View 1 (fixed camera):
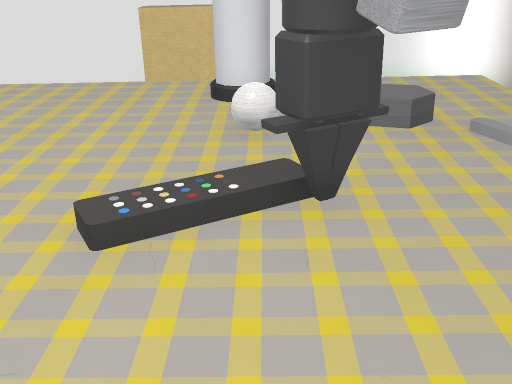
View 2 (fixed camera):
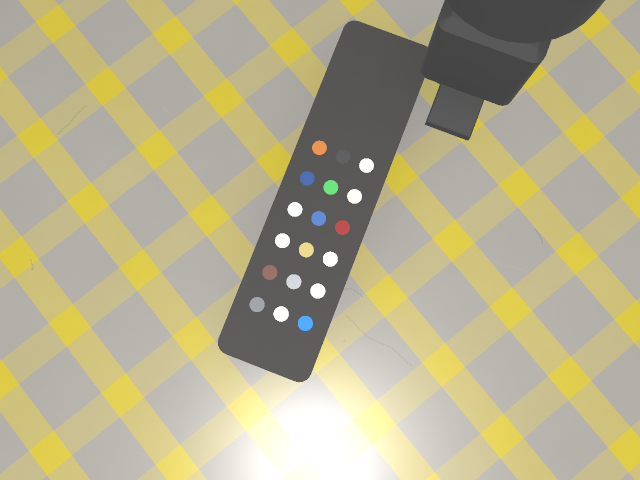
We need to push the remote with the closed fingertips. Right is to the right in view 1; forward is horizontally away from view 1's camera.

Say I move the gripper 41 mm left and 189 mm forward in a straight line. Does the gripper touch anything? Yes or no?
Yes
